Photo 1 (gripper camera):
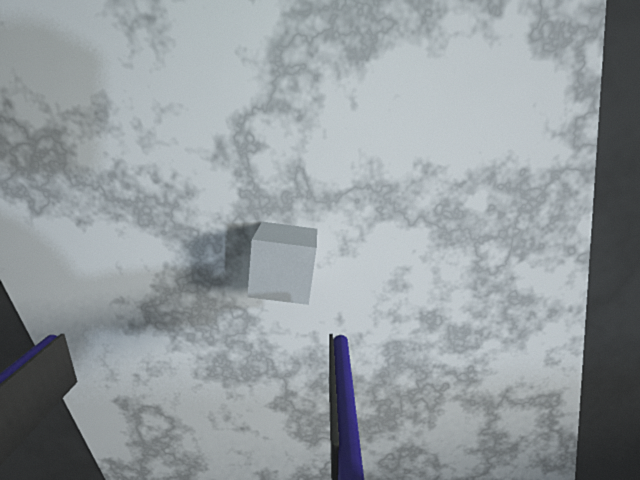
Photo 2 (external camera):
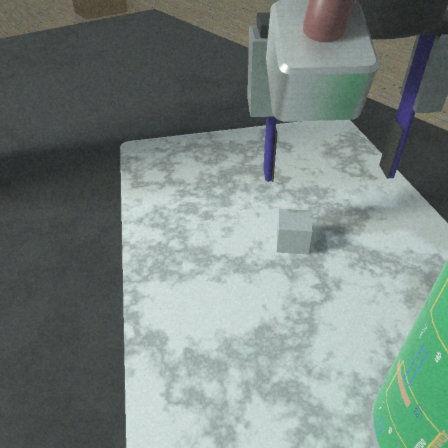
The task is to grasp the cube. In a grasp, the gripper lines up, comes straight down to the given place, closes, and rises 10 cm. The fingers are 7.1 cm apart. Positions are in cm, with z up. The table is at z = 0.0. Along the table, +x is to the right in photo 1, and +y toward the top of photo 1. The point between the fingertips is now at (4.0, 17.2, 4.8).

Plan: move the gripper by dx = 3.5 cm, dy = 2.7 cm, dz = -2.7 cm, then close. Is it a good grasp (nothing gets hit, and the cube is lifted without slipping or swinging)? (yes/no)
no

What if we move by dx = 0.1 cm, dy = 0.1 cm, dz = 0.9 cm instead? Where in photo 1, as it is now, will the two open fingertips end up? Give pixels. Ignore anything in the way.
(51, 378) and (333, 378)

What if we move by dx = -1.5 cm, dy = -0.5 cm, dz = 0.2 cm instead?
(16, 377) and (273, 377)

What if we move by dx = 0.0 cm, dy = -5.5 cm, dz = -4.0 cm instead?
(161, 406) and (326, 407)

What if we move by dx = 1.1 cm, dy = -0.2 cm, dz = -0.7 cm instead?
(128, 348) and (367, 348)

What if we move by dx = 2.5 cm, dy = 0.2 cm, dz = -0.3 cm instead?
(166, 343) and (417, 344)
